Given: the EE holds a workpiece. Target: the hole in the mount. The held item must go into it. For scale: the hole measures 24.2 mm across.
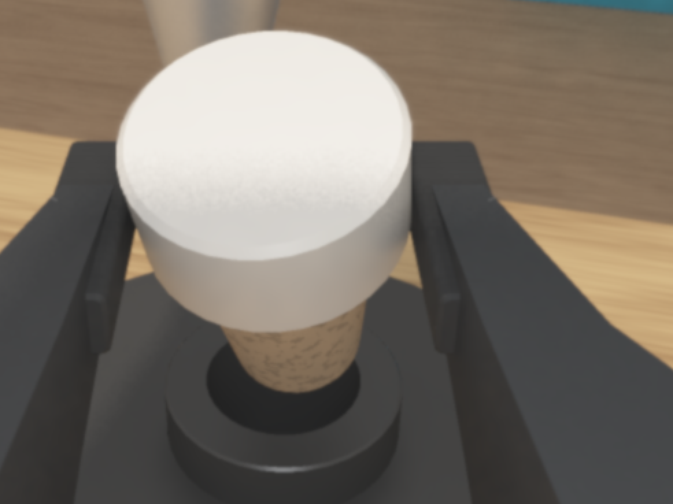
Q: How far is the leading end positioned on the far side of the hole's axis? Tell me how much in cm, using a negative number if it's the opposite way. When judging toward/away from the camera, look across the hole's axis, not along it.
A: -0.4
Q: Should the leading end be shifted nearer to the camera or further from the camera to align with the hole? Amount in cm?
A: Further, 0.4 cm
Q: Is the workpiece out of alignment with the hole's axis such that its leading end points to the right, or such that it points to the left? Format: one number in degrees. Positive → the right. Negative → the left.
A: +6
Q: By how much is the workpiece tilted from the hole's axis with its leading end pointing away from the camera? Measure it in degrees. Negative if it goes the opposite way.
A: +20
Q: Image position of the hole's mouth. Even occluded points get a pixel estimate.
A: (283, 376)
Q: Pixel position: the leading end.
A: (296, 333)
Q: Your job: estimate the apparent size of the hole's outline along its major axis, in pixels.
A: 154 px
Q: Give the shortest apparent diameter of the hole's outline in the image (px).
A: 109 px
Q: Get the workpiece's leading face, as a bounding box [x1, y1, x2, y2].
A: [234, 279, 359, 391]
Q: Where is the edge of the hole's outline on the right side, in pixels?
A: (360, 377)
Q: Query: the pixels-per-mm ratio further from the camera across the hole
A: 4.5
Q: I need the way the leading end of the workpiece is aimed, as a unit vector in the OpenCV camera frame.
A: [0.10, 0.64, 0.76]
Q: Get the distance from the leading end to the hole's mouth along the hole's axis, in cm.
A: 1.2 cm
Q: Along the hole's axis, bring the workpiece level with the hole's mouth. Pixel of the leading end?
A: (295, 393)
